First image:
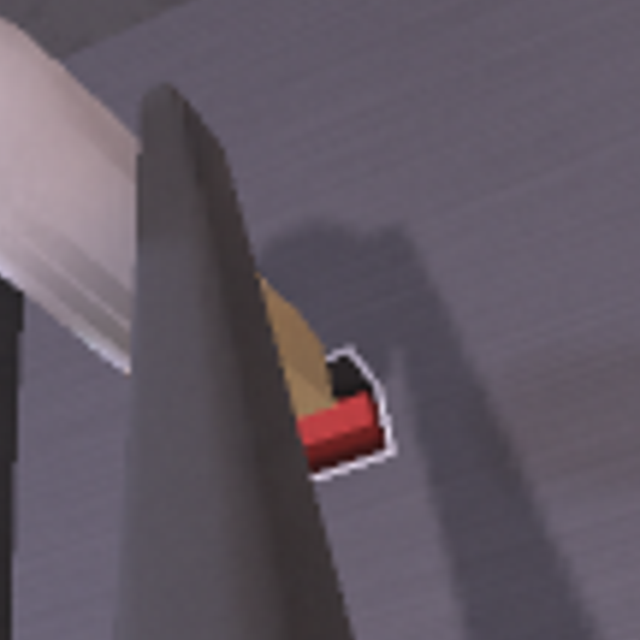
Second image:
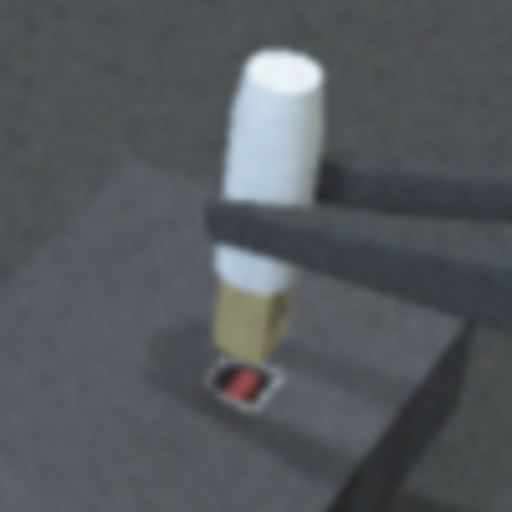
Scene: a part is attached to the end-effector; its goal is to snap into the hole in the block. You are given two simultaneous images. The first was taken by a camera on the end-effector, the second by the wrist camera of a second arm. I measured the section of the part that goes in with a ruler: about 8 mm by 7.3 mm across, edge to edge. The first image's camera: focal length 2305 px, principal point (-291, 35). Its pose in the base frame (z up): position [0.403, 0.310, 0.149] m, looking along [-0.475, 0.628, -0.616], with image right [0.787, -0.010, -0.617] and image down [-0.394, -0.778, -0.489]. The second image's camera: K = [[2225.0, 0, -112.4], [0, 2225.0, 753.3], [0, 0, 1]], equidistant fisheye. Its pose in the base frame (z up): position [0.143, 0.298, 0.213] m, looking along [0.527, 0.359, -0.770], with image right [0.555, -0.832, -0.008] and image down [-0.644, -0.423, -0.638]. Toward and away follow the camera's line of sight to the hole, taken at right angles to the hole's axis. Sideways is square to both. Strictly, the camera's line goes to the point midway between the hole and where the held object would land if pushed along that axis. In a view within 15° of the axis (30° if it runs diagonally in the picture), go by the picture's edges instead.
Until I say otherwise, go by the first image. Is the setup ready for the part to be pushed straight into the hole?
Yes. It's lined up and straight, so guide it straight in.
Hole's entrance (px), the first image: (318, 418)
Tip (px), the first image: (267, 376)
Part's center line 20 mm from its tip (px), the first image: (107, 238)
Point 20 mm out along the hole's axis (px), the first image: (165, 288)
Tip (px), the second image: (247, 341)
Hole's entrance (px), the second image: (242, 381)
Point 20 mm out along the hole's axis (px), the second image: (257, 263)
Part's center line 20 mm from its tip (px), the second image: (264, 218)
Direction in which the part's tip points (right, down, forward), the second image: [0.00, 0.64, 0.77]
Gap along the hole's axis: 7 mm
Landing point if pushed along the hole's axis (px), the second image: (242, 381)
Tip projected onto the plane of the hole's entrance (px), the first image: (318, 419)

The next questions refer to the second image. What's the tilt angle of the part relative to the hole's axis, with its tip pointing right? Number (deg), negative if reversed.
0
